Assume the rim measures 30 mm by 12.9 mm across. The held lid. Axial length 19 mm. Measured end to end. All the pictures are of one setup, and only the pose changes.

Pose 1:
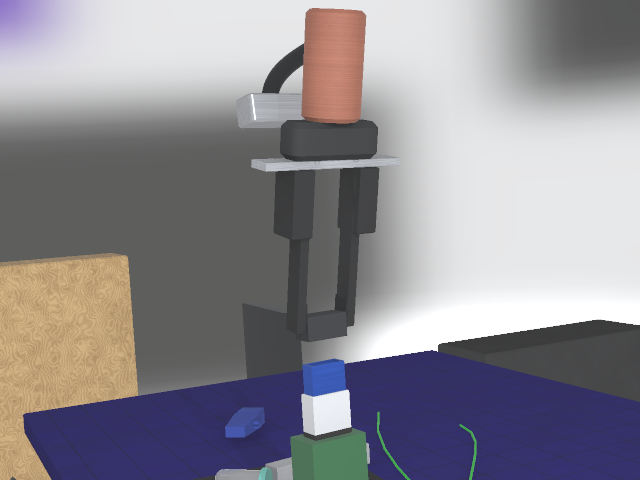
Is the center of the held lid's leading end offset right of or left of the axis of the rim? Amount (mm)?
0.0 mm

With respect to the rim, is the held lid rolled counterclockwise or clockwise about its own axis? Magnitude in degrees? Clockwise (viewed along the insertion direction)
0°

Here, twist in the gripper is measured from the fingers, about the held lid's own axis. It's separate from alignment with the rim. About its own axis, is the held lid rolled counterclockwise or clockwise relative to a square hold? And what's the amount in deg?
0°
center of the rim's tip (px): (323, 362)

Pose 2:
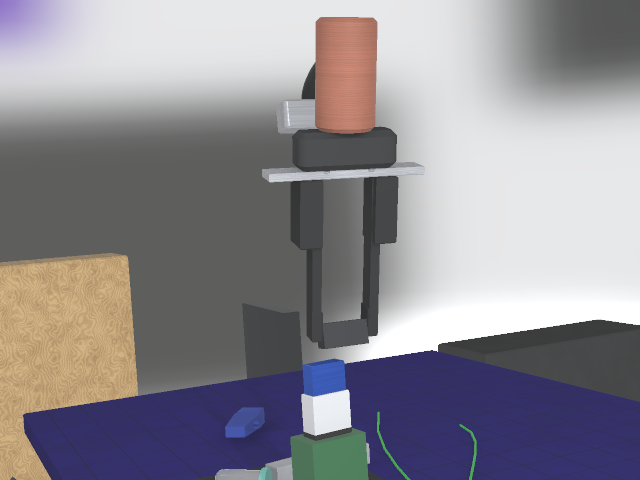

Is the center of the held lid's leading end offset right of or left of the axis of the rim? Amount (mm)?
16.4 mm right

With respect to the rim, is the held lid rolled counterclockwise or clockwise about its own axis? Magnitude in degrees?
16° clockwise

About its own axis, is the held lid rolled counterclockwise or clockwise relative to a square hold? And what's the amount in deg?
0°
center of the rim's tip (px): (323, 362)
